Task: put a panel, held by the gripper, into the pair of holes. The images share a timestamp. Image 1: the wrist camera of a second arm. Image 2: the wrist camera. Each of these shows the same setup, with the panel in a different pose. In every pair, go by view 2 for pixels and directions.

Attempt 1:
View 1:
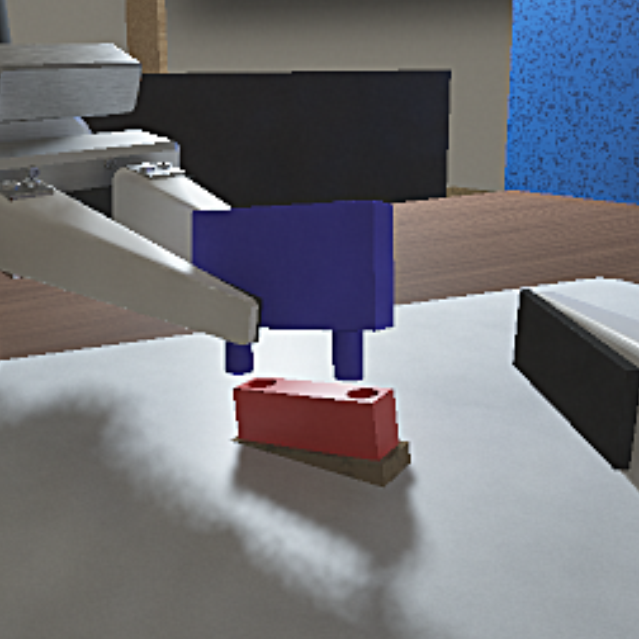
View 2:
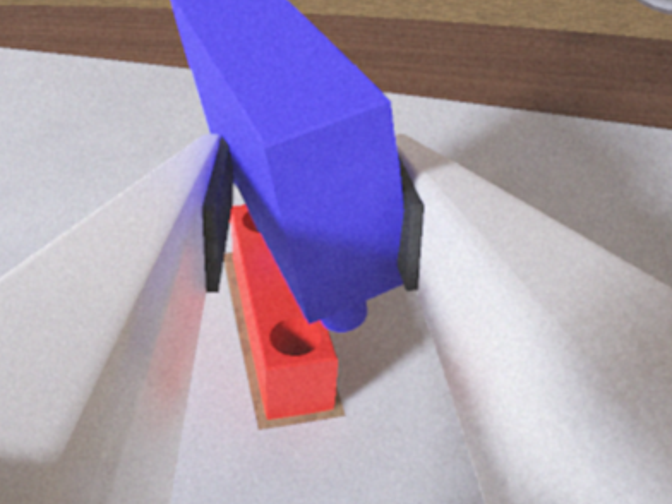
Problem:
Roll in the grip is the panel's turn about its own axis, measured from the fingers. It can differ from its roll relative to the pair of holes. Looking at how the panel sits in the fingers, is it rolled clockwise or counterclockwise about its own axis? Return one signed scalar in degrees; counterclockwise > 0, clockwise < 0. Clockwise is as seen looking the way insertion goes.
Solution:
20
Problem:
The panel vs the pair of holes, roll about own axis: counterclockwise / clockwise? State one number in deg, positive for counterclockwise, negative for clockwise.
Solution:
9
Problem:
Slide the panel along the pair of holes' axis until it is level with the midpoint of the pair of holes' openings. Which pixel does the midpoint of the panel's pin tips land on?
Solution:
(308, 275)

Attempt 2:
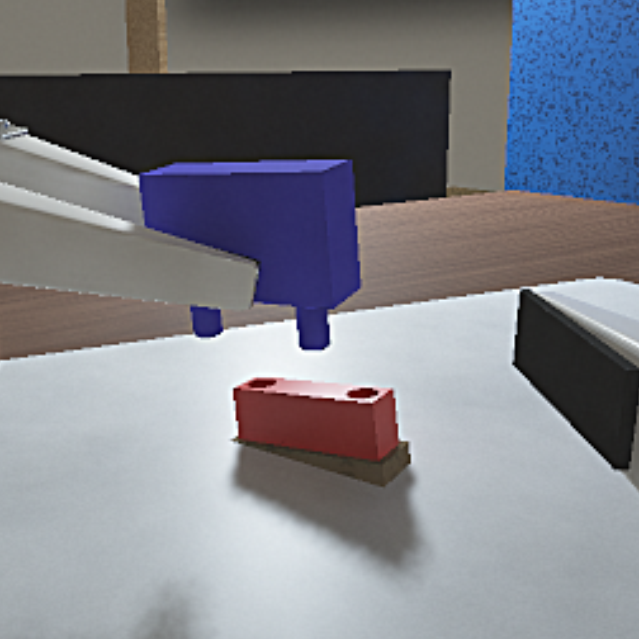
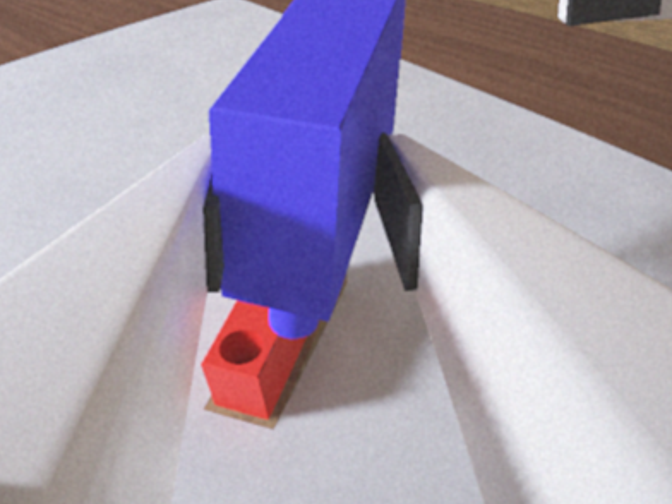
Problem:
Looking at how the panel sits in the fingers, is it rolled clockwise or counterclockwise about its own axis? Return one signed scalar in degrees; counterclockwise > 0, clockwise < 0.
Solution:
-18
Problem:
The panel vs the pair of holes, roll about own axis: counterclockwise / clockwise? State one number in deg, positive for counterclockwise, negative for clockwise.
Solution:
4
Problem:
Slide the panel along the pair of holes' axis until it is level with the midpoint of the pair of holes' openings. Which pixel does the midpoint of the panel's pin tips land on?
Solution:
(326, 319)

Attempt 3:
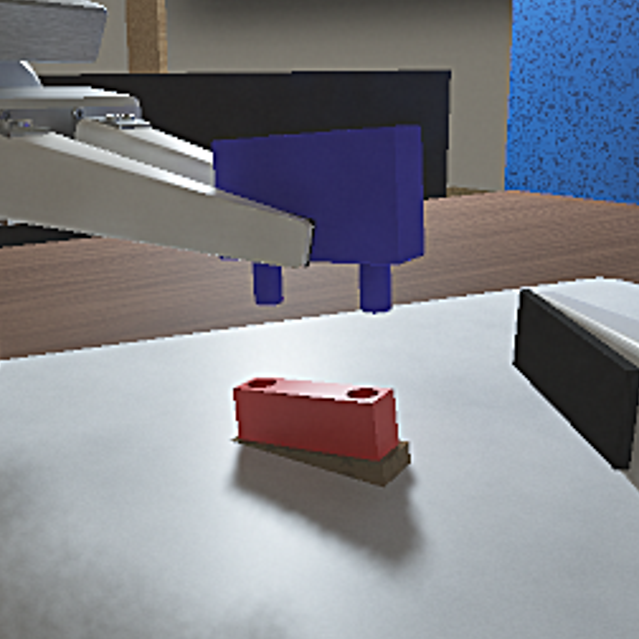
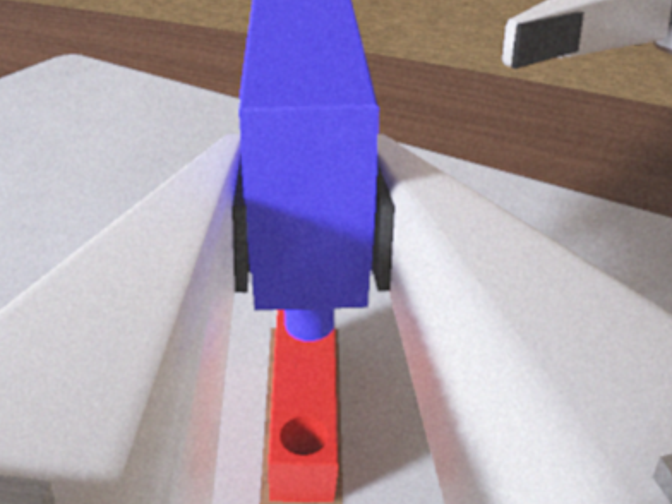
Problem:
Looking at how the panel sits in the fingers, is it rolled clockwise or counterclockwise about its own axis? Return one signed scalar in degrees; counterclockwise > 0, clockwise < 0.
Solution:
-1
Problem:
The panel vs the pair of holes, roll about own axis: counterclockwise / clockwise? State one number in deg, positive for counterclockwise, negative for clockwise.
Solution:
2
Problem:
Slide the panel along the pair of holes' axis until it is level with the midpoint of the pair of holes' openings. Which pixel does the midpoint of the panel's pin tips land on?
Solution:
(305, 343)

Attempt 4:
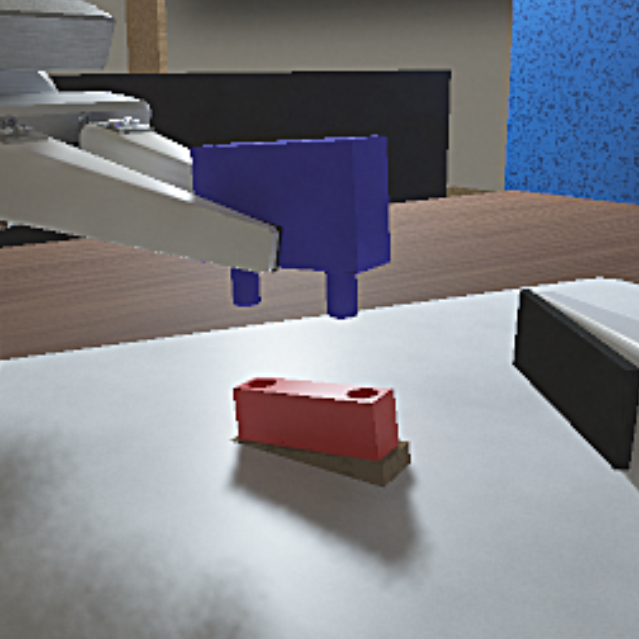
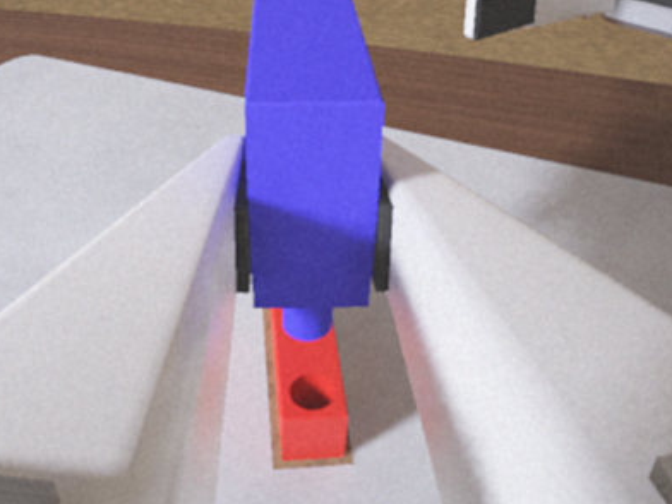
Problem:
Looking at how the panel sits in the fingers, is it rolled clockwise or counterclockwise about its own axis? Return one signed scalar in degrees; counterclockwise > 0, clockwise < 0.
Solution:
0
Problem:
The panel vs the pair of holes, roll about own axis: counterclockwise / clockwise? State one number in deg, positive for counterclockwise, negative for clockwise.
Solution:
-3
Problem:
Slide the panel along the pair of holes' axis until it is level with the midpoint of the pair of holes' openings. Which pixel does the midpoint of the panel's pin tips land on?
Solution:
(302, 340)

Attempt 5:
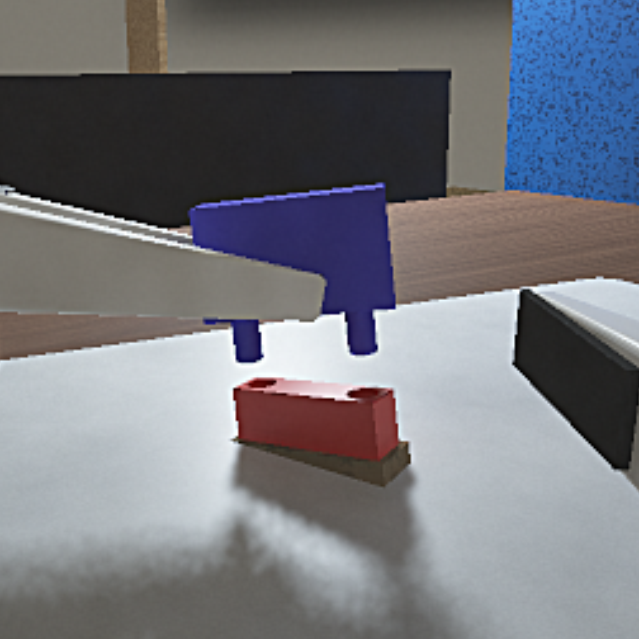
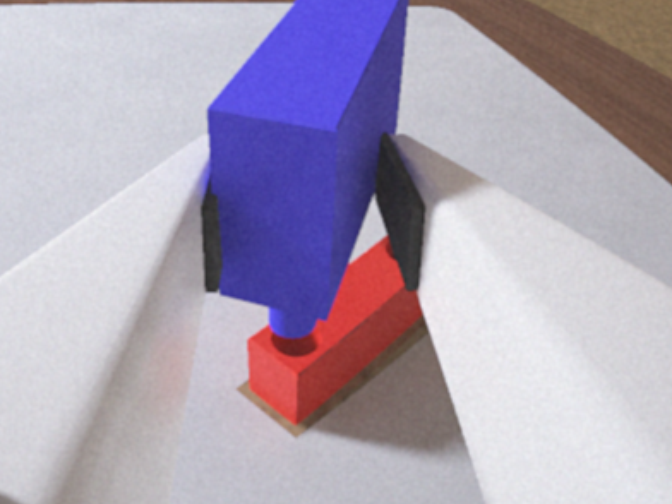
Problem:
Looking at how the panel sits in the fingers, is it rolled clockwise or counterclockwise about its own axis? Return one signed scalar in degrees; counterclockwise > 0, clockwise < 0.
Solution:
-19
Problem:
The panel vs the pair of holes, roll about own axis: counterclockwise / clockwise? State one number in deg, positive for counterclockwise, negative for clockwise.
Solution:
26
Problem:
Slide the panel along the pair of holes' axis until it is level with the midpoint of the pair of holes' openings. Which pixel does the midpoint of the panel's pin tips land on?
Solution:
(318, 286)

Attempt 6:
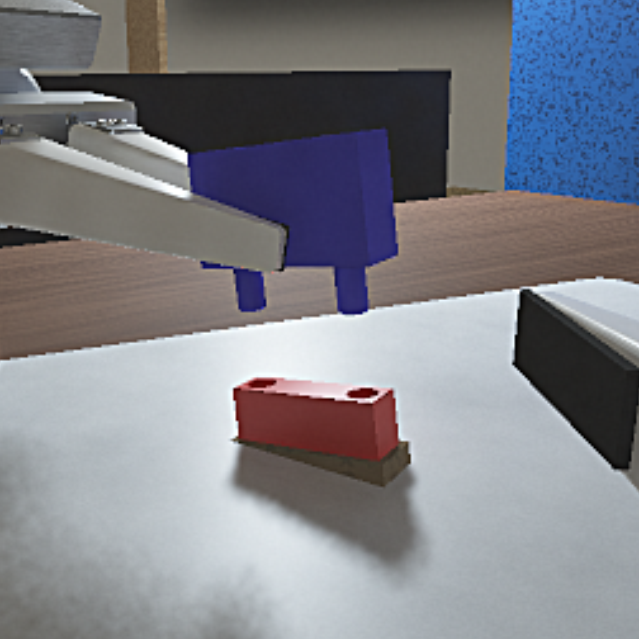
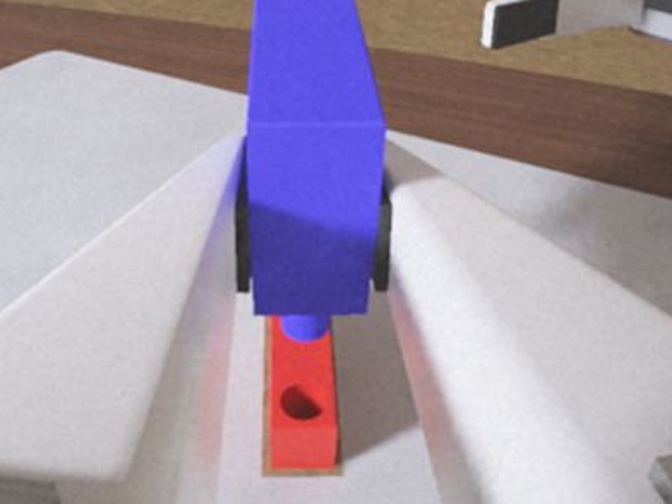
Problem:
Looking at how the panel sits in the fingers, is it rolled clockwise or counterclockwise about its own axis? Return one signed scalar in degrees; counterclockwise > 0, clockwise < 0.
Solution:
0
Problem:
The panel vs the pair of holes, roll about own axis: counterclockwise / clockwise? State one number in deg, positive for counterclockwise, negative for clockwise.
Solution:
0
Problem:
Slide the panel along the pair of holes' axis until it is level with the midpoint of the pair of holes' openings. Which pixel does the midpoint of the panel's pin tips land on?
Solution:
(301, 337)
